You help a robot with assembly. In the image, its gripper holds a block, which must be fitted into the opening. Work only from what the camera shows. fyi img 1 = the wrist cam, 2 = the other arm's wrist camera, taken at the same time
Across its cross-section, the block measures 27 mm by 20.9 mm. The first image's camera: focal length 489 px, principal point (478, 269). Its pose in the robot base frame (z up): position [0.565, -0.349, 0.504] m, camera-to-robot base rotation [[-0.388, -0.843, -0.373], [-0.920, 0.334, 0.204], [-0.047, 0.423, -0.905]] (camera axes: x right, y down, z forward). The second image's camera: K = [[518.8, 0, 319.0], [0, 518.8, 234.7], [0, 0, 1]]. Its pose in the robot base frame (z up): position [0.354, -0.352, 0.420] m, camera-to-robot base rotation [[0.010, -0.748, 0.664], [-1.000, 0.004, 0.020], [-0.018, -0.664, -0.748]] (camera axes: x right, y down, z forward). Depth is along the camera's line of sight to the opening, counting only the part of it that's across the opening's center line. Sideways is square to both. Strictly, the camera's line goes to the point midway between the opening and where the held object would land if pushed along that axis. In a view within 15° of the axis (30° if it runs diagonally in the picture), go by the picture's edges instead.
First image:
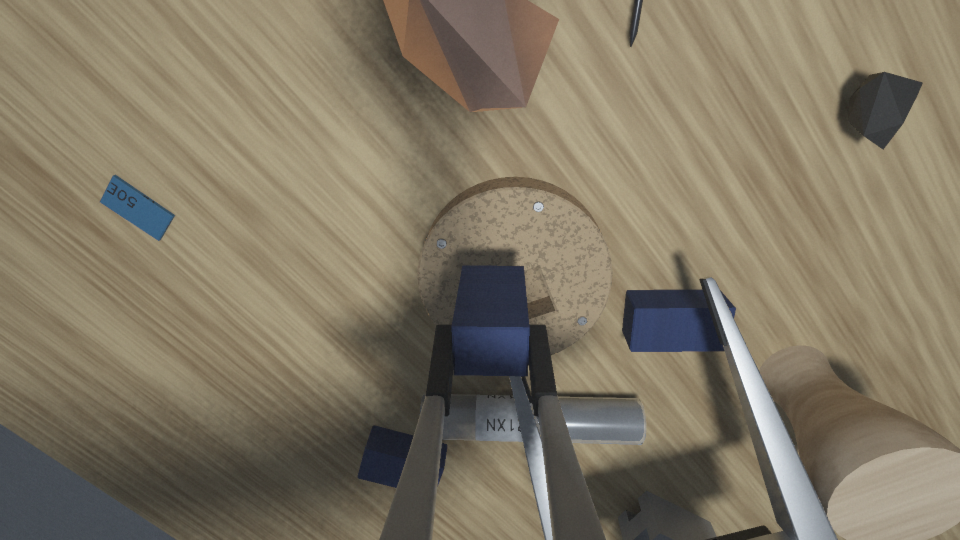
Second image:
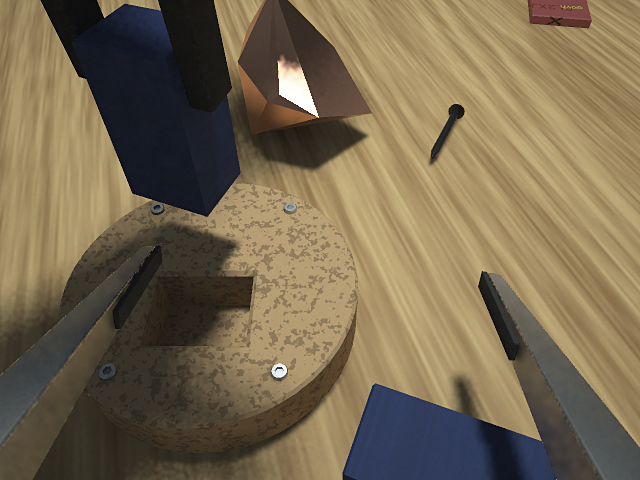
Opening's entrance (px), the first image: (516, 300)
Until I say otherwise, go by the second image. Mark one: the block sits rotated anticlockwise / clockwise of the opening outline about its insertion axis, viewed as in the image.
clockwise
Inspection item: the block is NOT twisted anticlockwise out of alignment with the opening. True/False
True
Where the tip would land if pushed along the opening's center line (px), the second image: (205, 245)
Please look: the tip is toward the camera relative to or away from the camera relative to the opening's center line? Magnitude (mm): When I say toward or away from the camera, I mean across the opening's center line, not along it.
Away, 25 mm
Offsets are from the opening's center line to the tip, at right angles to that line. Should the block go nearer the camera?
Yes
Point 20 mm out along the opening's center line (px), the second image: (185, 269)
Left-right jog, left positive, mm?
8 mm
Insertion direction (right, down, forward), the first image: [0.05, -0.42, 0.91]
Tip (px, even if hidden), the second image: (188, 184)
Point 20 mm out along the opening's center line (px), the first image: (517, 320)
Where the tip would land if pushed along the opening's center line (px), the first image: (494, 259)
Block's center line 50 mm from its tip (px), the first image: (490, 350)
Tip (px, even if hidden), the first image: (493, 286)
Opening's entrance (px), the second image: (198, 307)
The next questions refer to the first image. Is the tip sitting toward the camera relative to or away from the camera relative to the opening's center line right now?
Toward
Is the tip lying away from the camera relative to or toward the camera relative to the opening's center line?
Toward
